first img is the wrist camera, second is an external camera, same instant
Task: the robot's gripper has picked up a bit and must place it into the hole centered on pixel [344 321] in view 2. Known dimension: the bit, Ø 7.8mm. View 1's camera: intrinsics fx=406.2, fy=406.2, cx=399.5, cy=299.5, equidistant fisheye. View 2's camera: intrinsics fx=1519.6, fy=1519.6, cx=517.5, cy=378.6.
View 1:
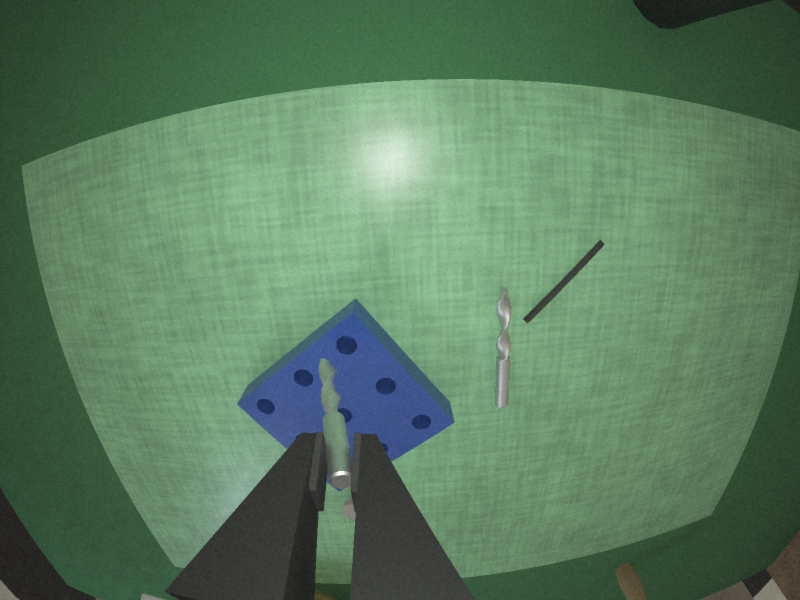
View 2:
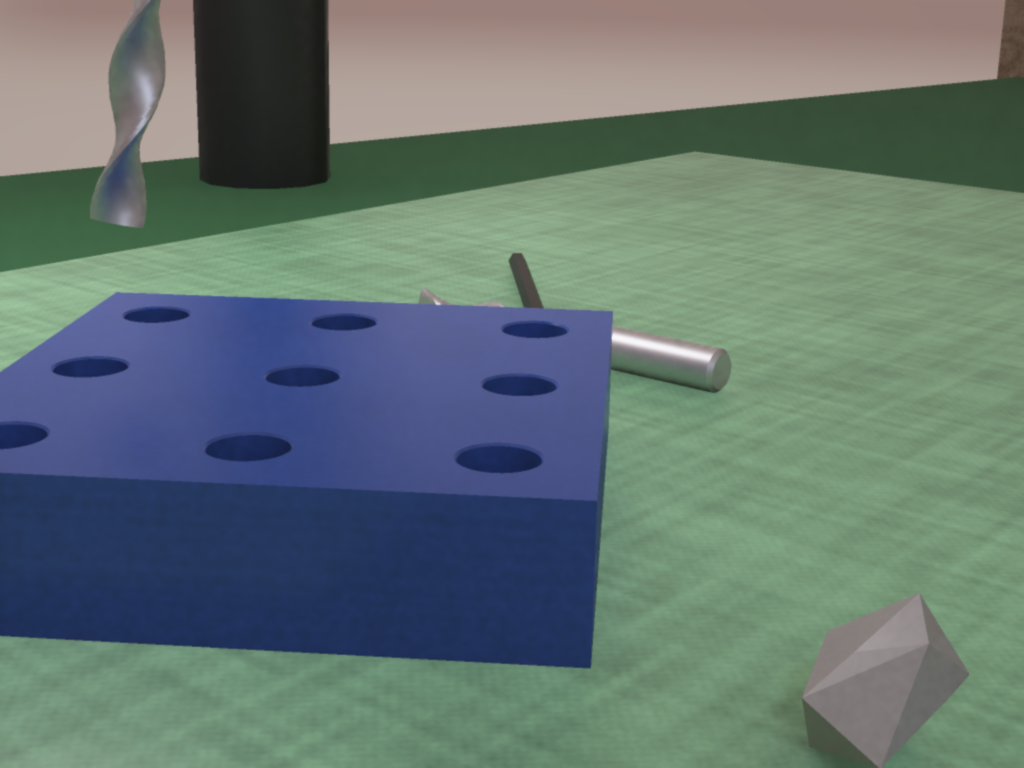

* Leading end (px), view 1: (327, 364)
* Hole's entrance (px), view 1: (385, 386)
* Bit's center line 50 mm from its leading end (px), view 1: (336, 441)
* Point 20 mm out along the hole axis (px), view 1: (385, 410)
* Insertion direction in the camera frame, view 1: [-0.02, -0.34, 0.94]
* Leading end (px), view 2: (116, 222)
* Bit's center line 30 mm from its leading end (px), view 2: (145, 12)
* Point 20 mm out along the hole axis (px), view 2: (342, 188)
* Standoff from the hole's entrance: 0.0151 m
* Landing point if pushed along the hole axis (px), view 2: (122, 324)
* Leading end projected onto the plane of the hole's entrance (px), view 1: (331, 348)
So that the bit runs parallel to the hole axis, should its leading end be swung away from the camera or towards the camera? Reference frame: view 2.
Away
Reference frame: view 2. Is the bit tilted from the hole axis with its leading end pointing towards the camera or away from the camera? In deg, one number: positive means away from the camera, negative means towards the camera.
-4
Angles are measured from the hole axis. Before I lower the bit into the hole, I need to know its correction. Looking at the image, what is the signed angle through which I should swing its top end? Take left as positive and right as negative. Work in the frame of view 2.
10°
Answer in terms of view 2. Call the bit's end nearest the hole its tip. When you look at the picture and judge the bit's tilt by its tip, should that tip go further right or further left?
The tip should go further right.
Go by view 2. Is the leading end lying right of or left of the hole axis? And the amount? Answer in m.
Left, 0.0323 m
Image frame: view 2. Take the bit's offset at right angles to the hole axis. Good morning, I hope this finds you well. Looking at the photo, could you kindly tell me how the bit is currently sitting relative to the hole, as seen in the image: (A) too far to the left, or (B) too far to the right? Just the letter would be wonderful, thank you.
A
